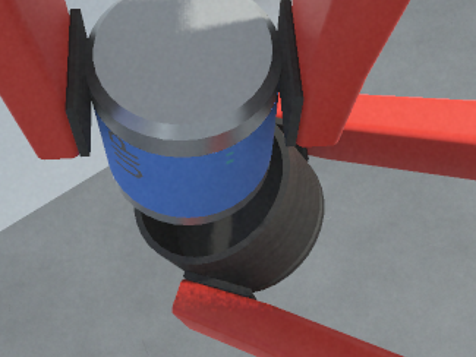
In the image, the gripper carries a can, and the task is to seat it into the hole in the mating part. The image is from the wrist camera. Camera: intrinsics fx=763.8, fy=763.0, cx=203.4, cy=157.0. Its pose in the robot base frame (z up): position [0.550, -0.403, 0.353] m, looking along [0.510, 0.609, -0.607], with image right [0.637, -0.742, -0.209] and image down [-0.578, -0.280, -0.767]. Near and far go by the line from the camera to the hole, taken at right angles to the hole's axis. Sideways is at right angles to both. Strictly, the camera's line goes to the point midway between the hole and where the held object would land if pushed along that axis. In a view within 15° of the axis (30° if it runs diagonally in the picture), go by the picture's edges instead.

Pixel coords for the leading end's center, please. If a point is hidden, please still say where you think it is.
(190, 155)
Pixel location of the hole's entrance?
(208, 180)
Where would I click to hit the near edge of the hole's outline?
(257, 226)
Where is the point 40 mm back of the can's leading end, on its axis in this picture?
(182, 50)
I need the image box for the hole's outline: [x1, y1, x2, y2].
[139, 110, 282, 256]
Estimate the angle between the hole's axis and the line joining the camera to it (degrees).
38.4°
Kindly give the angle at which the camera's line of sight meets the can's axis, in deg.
29.0°
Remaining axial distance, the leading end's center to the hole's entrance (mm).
9.2 mm
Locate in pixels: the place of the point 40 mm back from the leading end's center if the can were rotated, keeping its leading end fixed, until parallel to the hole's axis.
(88, 61)
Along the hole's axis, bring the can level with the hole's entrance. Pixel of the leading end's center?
(208, 172)
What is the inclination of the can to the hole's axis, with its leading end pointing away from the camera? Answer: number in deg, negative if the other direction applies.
18.9
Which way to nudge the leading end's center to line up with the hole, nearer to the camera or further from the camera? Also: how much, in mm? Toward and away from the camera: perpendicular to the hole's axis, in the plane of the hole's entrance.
Nearer, 1.8 mm
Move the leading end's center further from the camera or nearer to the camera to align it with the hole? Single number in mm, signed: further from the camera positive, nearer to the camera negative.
-1.8
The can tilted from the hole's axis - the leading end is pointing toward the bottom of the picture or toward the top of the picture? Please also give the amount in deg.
Down, 19.3°
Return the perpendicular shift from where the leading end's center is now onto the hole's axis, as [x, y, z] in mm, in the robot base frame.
[-1.8, -1.2, -0.9]
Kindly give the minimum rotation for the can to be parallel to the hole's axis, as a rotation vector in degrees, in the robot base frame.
[-21, -14, -10]
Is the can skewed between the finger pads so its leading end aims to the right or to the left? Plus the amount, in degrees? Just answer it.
0.0°
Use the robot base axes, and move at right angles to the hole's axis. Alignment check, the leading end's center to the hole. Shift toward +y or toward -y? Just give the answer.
-y
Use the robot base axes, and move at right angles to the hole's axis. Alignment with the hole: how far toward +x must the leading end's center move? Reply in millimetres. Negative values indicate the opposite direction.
-1.8
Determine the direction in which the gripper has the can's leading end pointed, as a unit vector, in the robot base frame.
[0.18, 0.39, -0.90]
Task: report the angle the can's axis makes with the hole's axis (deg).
26.7°
